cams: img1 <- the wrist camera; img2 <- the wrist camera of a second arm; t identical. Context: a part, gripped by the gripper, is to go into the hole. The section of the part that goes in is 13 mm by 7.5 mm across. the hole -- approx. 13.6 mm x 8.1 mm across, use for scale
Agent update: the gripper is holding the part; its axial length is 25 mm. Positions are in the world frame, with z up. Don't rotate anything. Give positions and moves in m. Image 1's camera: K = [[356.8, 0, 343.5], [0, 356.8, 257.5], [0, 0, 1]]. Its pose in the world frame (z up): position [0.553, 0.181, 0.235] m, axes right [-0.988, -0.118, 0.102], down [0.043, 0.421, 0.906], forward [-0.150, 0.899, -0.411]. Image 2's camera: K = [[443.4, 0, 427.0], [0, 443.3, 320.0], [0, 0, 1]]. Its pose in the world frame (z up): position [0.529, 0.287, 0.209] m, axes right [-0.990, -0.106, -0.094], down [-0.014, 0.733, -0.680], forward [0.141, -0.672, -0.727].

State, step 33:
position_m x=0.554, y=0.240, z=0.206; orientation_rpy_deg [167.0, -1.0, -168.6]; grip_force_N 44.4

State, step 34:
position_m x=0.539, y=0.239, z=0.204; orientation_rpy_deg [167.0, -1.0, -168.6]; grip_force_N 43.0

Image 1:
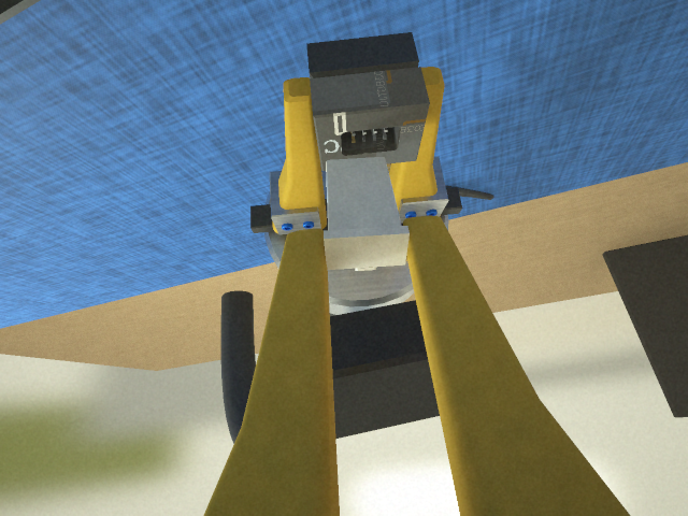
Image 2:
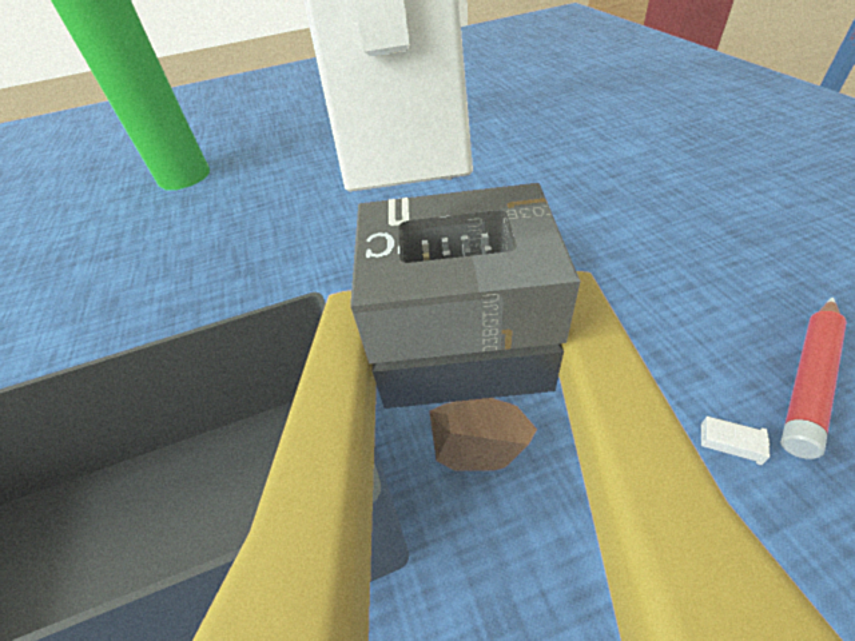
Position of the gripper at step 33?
x=0.554, y=0.240, z=0.206
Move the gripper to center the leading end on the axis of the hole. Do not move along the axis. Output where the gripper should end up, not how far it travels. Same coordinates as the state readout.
x=0.535, y=0.239, z=0.204
